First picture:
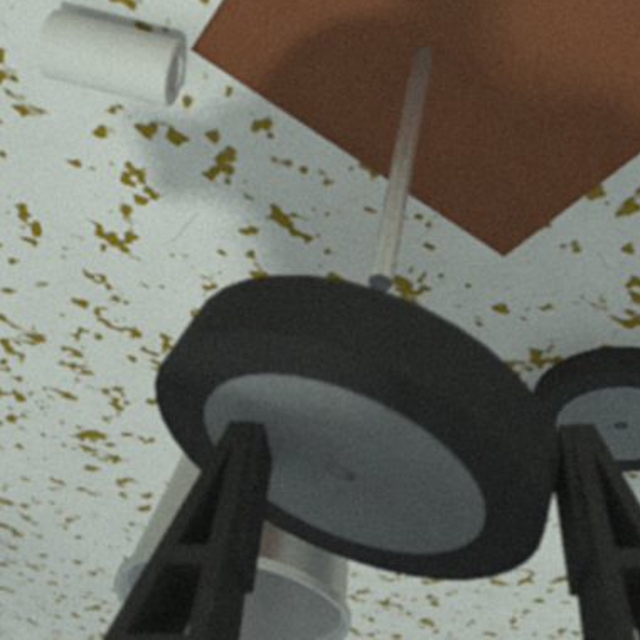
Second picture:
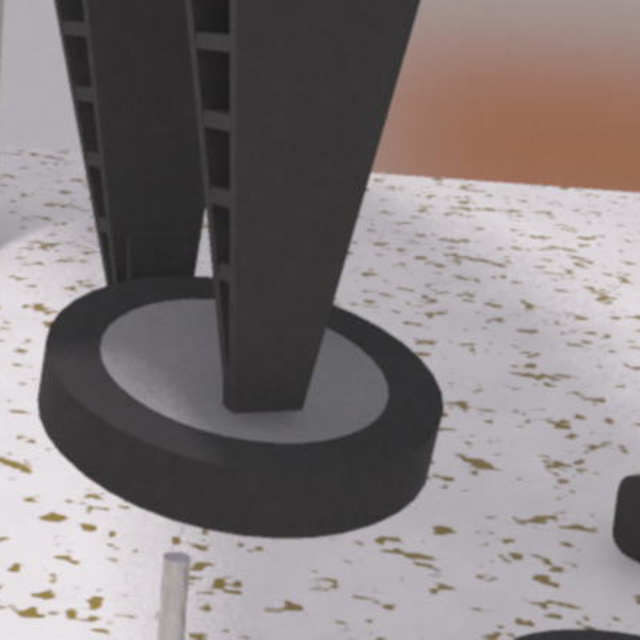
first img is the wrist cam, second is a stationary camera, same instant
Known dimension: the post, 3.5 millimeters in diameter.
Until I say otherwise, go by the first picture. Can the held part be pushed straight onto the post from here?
Not yet. Swing the held part's rear end 12° to the right and 2° nearer to the camera, pivoting on its leading end. Shift the held part 1 mm to the left and 6 mm nearer to the camera. Then push it straight on.
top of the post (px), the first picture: (380, 282)
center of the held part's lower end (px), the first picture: (367, 410)
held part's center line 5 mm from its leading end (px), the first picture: (352, 442)
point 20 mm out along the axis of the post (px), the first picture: (357, 403)
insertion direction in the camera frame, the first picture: [0.11, -0.68, 0.72]
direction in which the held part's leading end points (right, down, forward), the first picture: [0.33, -0.66, 0.68]
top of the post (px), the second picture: (176, 556)
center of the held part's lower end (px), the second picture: (231, 430)
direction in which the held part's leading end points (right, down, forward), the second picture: [-0.12, 0.90, 0.41]
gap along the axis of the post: 17 mm
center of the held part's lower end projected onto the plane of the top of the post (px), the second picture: (221, 552)
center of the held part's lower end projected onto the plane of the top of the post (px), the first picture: (384, 313)
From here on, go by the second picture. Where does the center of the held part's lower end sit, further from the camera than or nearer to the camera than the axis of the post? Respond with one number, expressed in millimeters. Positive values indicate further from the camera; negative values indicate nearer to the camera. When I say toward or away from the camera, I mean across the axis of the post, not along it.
3
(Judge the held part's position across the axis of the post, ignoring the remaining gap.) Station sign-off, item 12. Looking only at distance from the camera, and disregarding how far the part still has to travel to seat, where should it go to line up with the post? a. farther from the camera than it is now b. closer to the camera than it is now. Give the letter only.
b
